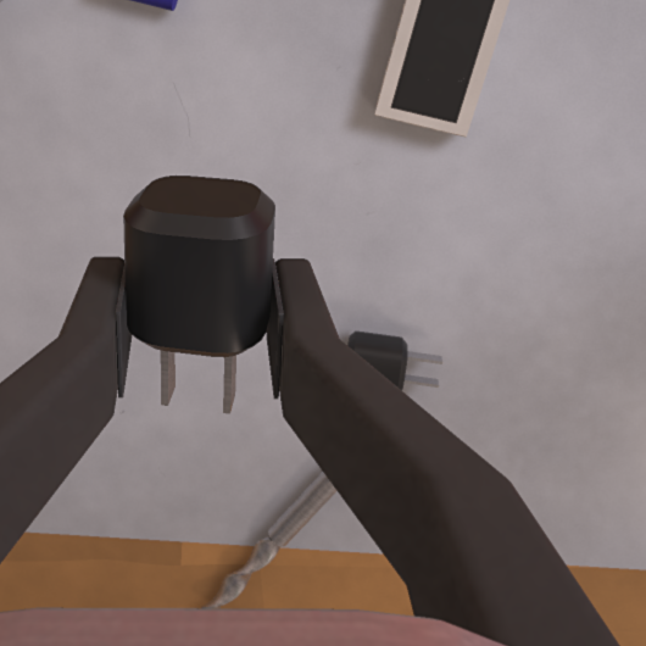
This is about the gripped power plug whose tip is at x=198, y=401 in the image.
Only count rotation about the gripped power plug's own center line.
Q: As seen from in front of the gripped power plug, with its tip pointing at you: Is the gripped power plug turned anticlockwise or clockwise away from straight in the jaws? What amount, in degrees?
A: 11.1 deg anticlockwise
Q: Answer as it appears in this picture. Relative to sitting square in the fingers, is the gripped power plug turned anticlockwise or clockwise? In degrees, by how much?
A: 11.1 deg clockwise
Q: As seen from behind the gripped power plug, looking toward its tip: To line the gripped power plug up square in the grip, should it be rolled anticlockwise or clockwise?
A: anticlockwise
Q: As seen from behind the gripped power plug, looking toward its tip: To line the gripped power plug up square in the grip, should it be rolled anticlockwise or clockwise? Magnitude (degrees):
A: 11.1 deg anticlockwise
